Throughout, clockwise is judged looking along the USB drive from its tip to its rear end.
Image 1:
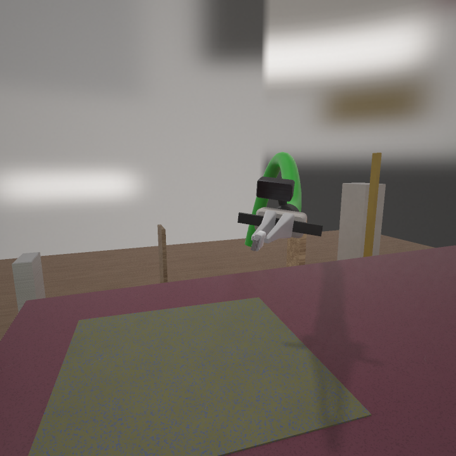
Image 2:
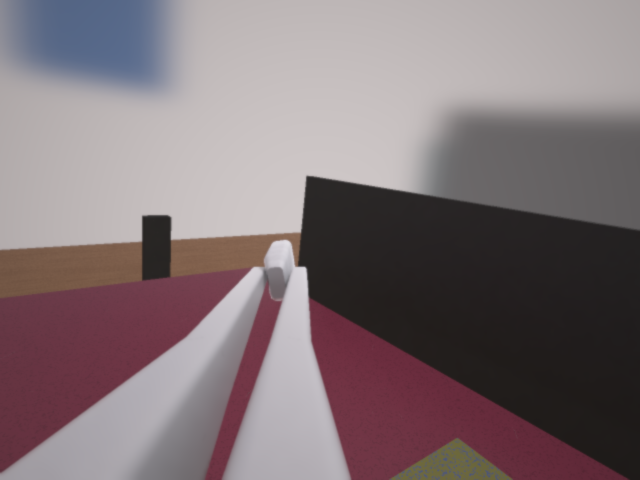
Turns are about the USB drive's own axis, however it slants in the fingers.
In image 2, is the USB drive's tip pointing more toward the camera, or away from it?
Away

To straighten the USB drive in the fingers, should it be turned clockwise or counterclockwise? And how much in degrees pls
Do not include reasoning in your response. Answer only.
Counterclockwise, 8°
